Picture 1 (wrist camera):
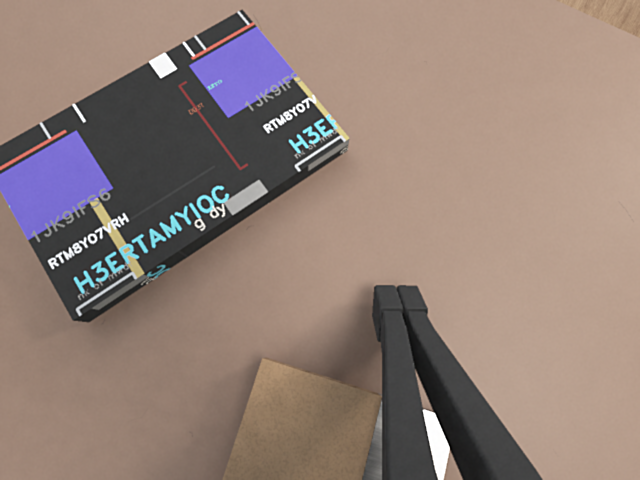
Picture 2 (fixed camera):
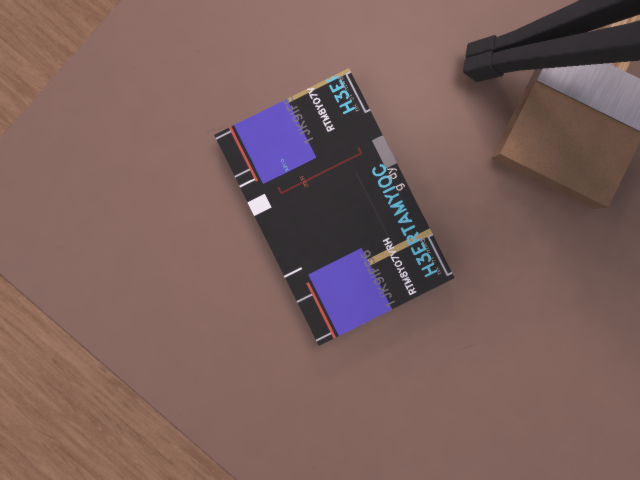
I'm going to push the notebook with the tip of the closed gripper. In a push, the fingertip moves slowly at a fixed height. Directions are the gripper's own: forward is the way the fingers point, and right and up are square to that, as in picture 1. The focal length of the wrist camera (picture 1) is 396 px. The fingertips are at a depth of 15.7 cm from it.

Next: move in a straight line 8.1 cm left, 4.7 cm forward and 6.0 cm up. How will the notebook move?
It slides, and turns counterclockwise by about 25° (seen from above).

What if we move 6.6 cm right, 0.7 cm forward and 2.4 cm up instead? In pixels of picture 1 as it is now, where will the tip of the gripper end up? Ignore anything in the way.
[565, 238]

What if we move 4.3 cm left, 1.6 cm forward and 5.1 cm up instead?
[285, 164]

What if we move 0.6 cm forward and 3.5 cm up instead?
[399, 211]
